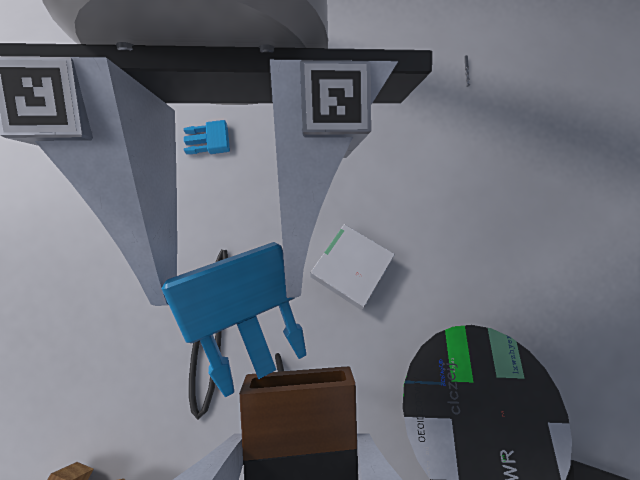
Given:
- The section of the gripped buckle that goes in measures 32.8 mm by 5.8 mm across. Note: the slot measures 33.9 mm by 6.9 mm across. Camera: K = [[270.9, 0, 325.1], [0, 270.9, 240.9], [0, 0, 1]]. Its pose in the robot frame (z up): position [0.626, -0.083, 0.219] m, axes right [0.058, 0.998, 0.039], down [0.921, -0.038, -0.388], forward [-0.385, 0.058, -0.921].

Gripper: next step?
Swing the gripped buckle's tail end 15 deg to the right and 7 deg away from the viewer, pivoting on its leading end. Turn it 17 deg clockwise, as seen from its tail end. Move the gripped buckle 0.0111 m to the right. Then guide it straight in.

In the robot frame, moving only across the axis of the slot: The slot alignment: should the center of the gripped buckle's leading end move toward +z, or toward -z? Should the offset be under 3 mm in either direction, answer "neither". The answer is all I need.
neither

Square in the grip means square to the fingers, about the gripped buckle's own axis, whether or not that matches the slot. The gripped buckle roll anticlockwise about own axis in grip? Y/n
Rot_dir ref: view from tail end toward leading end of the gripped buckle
yes

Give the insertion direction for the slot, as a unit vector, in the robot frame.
[0.90, 0.00, -0.44]

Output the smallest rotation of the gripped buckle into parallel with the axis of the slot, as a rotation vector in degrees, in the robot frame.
[-6, -9, -13]
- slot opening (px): [298, 379]
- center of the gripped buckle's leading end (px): [266, 370]
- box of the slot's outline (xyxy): [248, 370, 346, 389]
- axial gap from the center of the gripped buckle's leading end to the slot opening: 0.0044 m
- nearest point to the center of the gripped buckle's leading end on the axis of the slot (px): [298, 367]
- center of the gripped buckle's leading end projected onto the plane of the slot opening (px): [267, 382]
